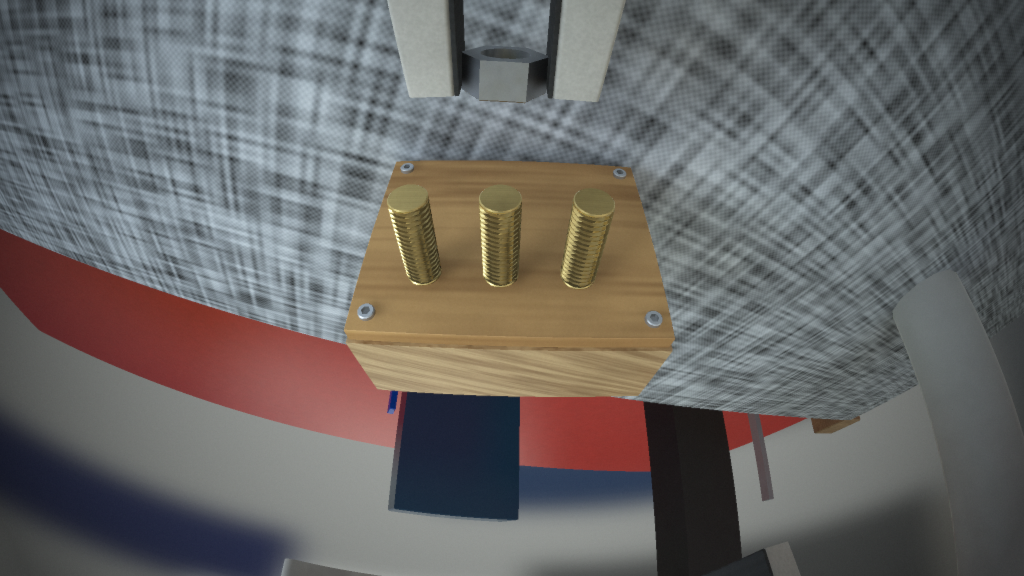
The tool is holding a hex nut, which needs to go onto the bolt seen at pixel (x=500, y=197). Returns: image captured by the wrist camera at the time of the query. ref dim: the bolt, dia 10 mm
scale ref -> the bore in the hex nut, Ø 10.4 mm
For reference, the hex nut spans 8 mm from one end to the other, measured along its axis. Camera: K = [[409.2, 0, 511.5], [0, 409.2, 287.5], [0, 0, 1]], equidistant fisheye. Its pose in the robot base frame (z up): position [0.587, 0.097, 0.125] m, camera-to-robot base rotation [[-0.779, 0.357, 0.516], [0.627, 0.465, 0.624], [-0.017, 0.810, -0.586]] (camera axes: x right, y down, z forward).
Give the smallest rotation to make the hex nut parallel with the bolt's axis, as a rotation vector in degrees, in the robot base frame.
[-7, 6, 2]

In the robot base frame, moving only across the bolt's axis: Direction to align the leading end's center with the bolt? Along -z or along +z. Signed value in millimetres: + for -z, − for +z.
-12.6

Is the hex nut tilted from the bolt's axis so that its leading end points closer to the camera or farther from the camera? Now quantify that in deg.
Closer, 9.4°

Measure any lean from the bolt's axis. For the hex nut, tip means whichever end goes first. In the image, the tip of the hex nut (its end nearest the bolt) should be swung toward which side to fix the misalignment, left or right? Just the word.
right

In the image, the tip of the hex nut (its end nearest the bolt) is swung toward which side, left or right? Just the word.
left

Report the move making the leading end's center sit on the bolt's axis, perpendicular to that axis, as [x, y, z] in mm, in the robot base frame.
[0.1, -0.1, 12.6]

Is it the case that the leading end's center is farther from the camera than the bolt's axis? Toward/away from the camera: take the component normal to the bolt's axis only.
Yes

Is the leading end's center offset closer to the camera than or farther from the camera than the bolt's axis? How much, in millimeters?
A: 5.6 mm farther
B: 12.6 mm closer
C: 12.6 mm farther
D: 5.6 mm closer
C
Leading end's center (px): (503, 90)
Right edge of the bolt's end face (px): (521, 197)
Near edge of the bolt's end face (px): (500, 212)
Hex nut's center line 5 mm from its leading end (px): (504, 69)
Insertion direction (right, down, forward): [-0.02, 0.59, 0.81]
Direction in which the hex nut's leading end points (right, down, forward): [-0.06, 0.71, 0.70]
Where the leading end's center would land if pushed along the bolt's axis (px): (502, 163)
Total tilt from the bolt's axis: 9.8°
